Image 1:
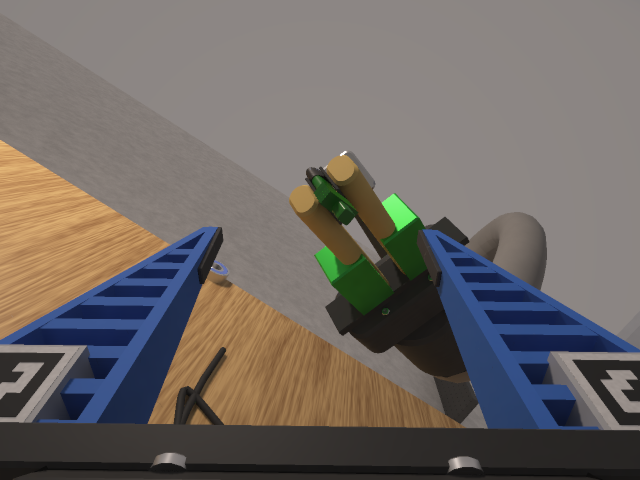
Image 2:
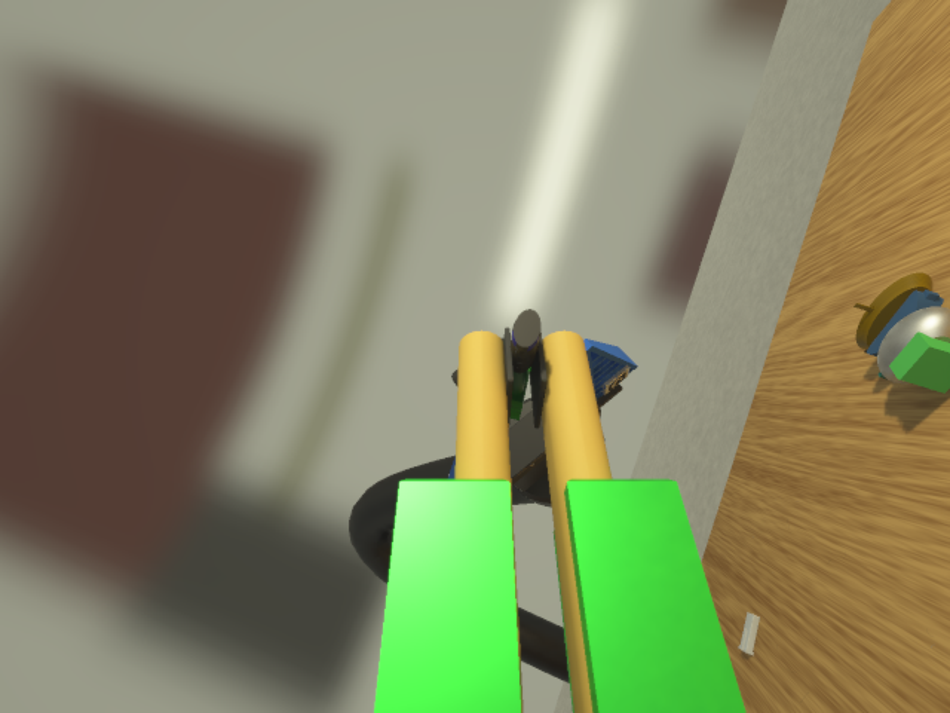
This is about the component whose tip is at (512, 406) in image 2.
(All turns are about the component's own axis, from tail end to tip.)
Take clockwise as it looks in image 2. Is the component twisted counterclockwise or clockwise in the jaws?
clockwise
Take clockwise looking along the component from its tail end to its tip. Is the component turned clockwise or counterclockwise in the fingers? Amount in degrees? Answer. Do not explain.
14° clockwise
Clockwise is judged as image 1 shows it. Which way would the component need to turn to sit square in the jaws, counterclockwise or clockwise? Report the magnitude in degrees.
14° clockwise
